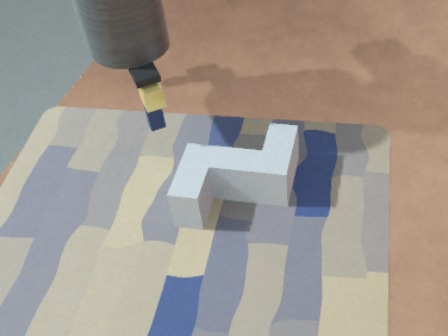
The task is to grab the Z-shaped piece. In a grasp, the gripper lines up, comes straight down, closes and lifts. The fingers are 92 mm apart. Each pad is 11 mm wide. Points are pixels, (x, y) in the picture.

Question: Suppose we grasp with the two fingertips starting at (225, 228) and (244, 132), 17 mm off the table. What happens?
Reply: It's held firmly, and lifts cleanly.
